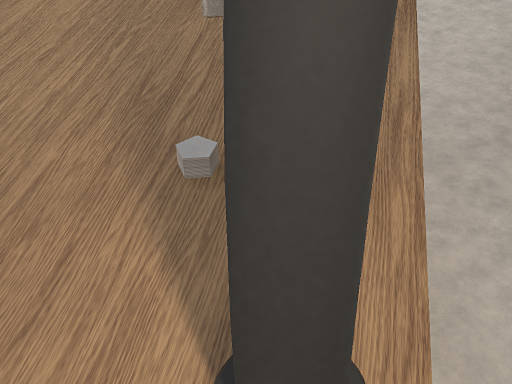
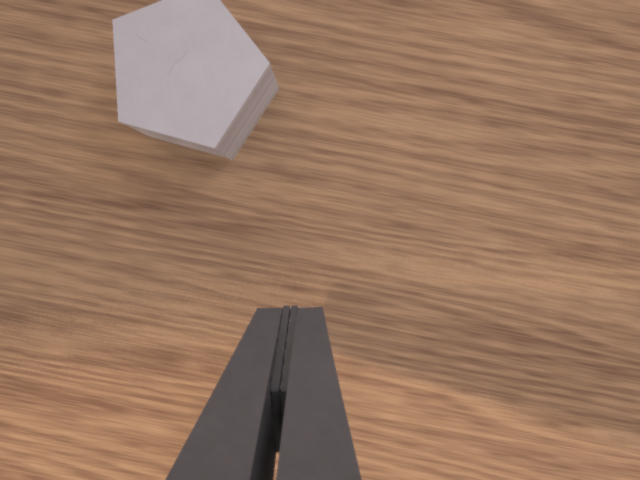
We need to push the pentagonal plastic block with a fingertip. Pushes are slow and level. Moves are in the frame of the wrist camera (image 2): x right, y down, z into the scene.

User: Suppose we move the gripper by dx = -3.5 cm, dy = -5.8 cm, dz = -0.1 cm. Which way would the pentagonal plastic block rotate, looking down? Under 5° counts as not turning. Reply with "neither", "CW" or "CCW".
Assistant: CW

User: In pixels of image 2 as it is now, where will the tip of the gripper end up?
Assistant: [151, 97]
